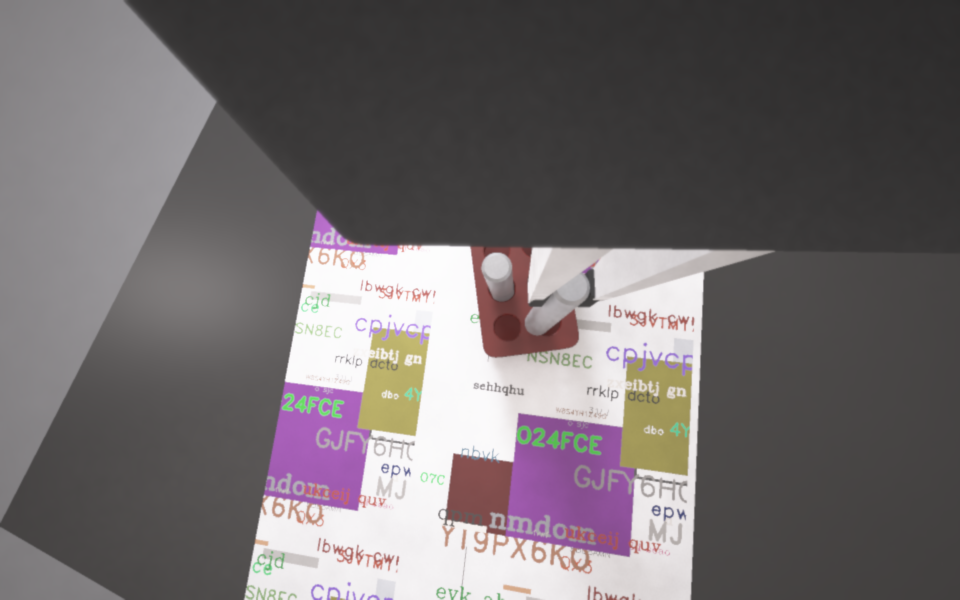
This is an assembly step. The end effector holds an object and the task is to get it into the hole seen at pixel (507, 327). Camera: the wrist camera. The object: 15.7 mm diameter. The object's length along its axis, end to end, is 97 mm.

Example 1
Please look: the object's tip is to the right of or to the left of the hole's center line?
right
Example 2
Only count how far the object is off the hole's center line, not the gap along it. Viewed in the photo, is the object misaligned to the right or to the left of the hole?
Right
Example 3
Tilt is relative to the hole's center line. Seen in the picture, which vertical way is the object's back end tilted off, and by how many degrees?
Up, 4°
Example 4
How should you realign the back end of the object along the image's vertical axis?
Tilt it down
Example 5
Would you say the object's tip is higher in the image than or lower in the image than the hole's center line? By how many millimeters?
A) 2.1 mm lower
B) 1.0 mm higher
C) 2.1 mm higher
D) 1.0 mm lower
C
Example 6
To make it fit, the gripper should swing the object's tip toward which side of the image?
Right
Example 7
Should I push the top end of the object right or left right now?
Left
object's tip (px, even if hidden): (536, 323)
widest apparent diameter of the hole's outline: 27 px
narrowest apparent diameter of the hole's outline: 27 px
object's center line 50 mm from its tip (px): (550, 308)
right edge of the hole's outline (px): (520, 327)
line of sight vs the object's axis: 12°
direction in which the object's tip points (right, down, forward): [-0.01, 0.22, 0.98]
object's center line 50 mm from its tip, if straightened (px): (540, 315)
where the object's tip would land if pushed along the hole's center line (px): (536, 323)
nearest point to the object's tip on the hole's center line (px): (507, 327)
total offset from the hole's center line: 19.3 mm
